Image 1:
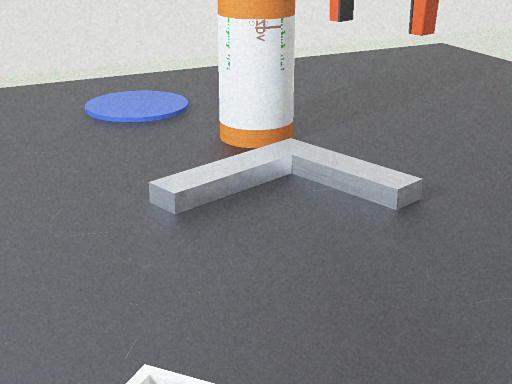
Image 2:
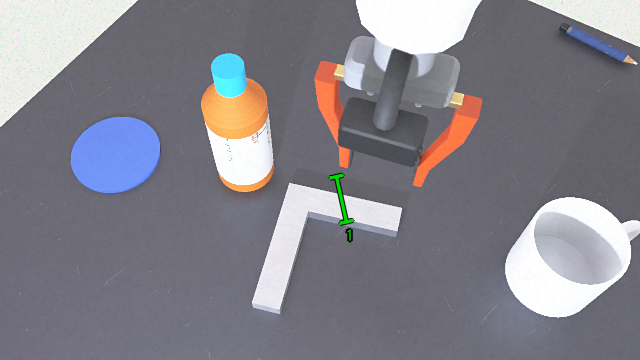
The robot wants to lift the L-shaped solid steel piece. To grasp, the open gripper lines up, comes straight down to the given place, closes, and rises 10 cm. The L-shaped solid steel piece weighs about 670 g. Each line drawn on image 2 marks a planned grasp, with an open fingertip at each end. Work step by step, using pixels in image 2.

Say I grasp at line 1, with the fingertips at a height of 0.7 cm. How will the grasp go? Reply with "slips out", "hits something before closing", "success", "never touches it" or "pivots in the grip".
Open fingertips: (336, 176) and (346, 221)
Way in: a finger hits the L-shaped solid steel piece at (347, 220).
Answer: hits something before closing
